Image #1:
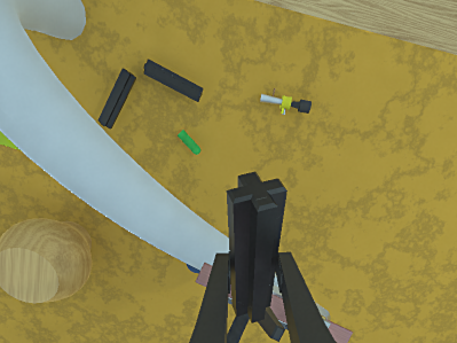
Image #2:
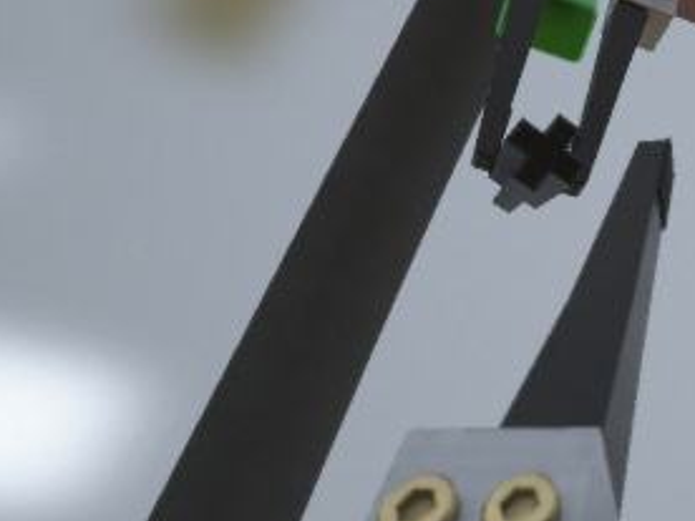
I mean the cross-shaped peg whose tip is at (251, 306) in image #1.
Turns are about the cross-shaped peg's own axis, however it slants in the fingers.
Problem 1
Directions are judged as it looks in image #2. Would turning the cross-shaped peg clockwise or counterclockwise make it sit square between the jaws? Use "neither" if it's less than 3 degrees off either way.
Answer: counterclockwise
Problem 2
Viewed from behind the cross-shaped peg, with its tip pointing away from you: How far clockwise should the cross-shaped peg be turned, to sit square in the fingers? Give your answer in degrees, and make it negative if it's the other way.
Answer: 19
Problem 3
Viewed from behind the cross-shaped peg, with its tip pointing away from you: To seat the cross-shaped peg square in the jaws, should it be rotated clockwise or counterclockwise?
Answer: clockwise
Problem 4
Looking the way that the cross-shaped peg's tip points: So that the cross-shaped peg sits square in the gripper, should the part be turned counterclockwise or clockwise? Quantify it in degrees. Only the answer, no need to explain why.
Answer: clockwise, 19 degrees
